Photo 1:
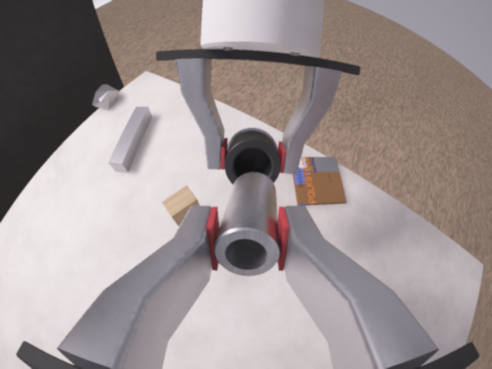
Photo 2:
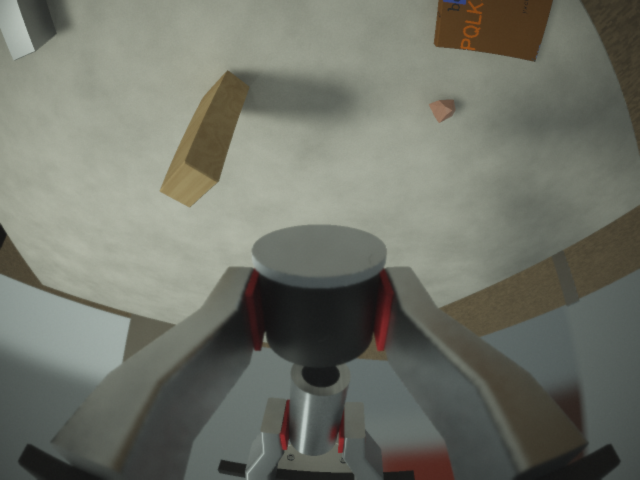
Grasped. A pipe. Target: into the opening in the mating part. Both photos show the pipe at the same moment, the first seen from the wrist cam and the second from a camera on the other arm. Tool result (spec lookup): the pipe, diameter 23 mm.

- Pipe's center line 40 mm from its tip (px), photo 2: [313, 429]
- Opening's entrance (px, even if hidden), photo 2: [319, 331]
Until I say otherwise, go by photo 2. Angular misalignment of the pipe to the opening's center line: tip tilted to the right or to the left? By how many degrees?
Right, 5°
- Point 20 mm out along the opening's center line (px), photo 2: [319, 373]
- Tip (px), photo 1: [254, 192]
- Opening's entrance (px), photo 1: [252, 167]
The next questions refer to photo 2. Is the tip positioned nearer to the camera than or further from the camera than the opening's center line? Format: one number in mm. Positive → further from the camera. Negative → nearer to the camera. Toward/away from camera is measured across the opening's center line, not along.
5
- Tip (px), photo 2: [320, 373]
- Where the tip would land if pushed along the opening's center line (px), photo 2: [321, 322]
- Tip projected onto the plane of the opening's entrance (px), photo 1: [253, 174]
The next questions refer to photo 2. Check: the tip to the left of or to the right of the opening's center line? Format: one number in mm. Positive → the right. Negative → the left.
1
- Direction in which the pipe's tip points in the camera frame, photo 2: [0.08, -0.92, -0.38]
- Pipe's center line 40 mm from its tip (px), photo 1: [247, 241]
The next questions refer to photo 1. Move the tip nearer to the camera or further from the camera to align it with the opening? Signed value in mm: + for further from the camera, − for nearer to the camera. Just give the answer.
-5
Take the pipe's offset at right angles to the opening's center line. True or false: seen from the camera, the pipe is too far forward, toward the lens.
False
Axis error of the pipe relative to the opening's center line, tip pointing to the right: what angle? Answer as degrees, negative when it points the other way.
5
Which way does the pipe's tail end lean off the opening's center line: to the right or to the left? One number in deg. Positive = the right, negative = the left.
-5
